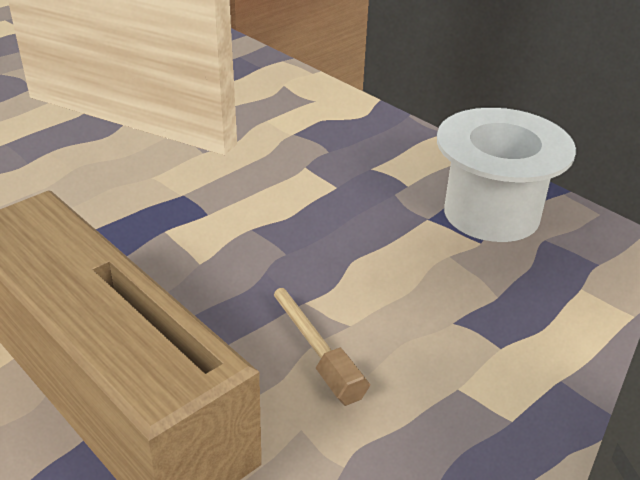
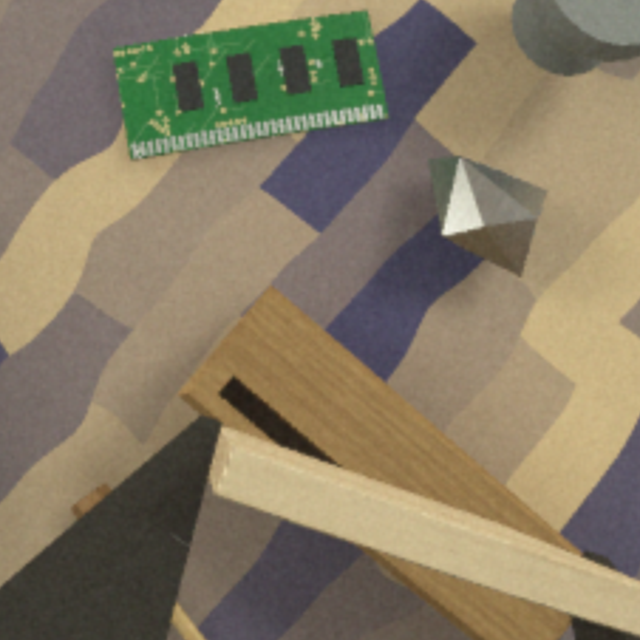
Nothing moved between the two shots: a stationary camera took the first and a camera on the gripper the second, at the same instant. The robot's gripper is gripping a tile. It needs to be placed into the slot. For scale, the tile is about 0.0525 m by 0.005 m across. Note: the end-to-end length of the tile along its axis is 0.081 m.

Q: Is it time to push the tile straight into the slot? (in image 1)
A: Not yet. Twist the tile 20° clockwise, as seen from its tail end. Then slide it straight in.
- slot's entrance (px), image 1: (153, 312)
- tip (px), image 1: (129, 120)
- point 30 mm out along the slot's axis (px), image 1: (141, 220)
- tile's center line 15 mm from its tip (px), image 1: (120, 57)
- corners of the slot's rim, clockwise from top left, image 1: (92, 268), (109, 261), (223, 363), (205, 373)
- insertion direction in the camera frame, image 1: [-0.03, 0.80, 0.61]
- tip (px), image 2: (352, 487)
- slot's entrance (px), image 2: (317, 462)
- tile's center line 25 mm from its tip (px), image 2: (378, 502)
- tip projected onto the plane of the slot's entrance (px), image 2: (316, 462)
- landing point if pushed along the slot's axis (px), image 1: (154, 313)

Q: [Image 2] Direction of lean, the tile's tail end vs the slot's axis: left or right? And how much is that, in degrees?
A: 1° right
